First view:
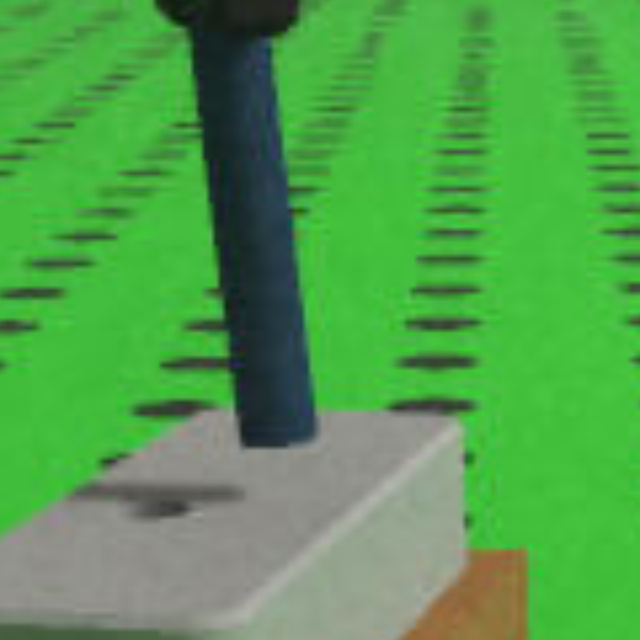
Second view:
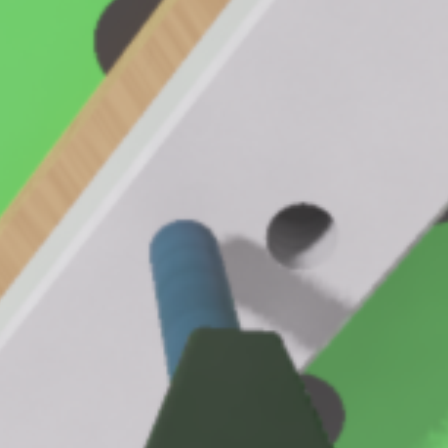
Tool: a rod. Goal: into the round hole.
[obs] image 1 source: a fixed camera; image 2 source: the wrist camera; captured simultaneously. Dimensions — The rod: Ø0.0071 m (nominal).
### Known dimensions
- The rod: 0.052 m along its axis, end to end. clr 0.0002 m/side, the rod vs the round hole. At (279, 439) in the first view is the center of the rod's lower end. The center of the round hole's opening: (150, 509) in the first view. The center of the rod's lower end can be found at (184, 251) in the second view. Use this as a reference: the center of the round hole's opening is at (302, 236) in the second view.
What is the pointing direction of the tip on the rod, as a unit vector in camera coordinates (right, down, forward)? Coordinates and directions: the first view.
[0.10, 0.97, 0.21]

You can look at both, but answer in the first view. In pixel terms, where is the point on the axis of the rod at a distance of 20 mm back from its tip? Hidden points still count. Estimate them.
(251, 219)

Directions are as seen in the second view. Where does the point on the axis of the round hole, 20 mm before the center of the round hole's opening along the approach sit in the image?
(314, 320)

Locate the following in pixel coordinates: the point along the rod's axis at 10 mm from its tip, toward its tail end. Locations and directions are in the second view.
(193, 294)

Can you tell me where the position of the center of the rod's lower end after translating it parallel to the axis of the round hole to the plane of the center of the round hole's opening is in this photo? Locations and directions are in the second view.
(184, 231)

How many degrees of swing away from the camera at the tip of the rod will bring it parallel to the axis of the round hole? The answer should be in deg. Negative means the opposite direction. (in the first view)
-1

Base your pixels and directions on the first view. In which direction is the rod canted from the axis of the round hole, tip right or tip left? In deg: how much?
right, 6°

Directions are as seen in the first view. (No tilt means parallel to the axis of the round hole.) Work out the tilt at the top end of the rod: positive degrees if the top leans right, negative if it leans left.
-6°

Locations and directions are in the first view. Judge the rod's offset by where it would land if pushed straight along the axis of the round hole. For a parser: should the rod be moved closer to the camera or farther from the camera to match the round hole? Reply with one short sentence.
It should be moved closer to the camera.

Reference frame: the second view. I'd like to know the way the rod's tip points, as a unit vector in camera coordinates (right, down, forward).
[-0.11, -0.44, 0.89]

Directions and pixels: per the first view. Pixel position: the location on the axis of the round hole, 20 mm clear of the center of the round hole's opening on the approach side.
(143, 285)

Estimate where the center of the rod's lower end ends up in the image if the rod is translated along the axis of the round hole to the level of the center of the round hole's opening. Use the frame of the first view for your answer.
(280, 497)
